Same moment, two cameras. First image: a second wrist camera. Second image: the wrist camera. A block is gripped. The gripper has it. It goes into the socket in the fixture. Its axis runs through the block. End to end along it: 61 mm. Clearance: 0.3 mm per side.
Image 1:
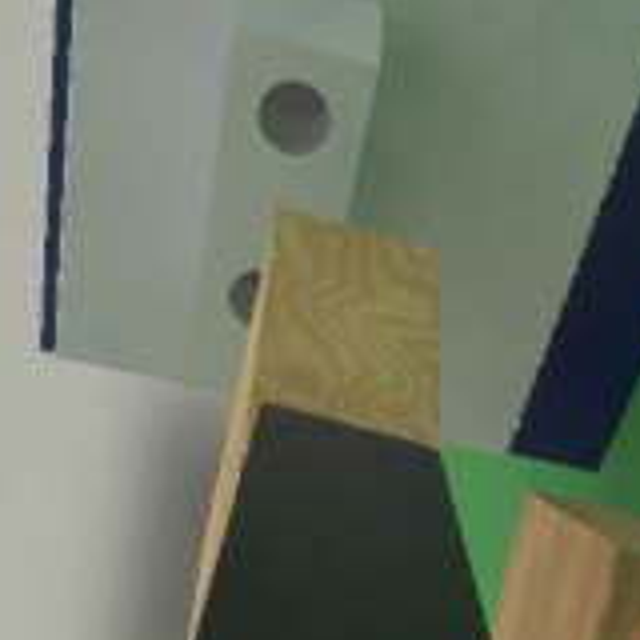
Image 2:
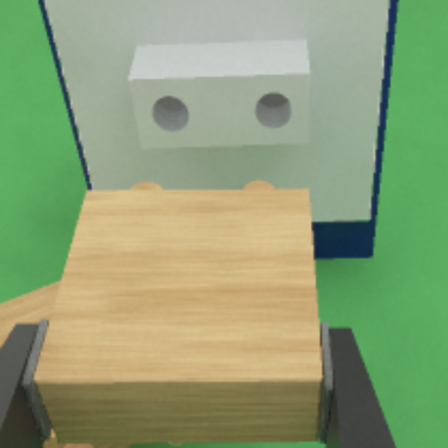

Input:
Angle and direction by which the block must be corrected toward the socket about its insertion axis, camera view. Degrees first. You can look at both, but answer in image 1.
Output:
2° counterclockwise
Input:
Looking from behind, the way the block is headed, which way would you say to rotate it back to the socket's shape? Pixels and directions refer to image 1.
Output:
Counterclockwise.
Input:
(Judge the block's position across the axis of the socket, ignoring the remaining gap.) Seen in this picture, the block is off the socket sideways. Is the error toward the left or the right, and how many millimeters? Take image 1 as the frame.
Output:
Toward the right, 6.0 mm
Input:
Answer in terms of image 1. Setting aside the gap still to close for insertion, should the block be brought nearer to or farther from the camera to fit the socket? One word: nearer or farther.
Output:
nearer
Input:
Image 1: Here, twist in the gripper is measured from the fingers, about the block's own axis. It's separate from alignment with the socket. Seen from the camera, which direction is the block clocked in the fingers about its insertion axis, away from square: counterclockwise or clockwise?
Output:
counterclockwise
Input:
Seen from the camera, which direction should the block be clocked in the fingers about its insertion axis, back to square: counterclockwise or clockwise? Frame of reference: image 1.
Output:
clockwise
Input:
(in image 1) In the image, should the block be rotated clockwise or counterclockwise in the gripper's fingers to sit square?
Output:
clockwise
